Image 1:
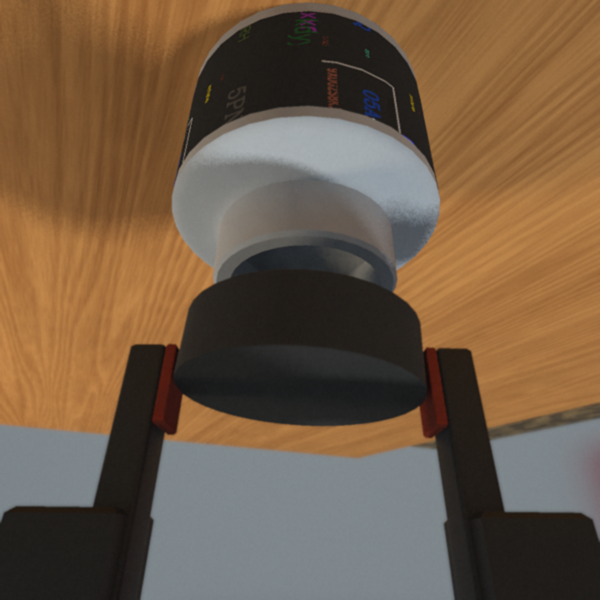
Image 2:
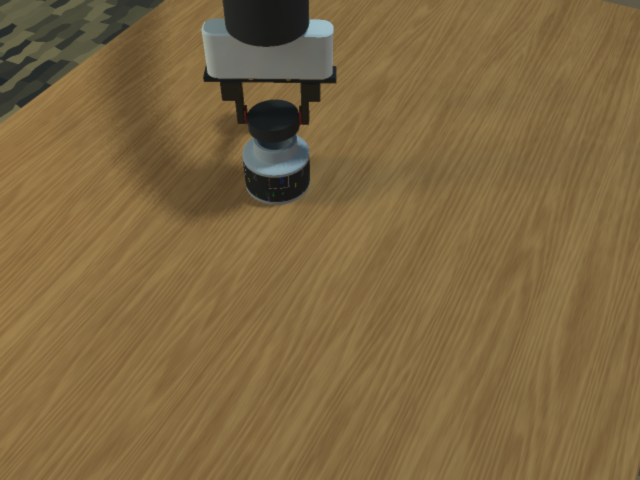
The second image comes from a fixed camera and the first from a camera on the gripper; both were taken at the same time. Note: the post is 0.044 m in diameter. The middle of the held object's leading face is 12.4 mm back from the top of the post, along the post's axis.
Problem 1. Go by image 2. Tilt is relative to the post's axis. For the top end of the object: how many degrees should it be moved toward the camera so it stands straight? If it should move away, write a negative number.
+2°

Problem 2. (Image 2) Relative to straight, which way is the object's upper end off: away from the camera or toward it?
Its upper end is off away from the camera.

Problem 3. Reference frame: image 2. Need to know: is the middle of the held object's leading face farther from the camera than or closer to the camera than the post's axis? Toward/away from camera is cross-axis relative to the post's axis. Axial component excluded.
farther
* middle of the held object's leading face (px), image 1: [303, 332]
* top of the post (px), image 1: [304, 289]
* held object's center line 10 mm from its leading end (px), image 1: [300, 375]
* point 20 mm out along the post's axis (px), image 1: [304, 368]
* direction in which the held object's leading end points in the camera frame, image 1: [0.06, -0.86, 0.51]
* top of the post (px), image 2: [275, 138]
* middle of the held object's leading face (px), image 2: [274, 126]
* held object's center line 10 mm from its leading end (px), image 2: [273, 118]
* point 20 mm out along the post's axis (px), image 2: [274, 122]
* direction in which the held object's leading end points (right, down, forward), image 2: [0.04, 0.68, 0.73]
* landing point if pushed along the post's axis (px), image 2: [274, 136]
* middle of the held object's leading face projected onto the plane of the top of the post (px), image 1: [303, 284]
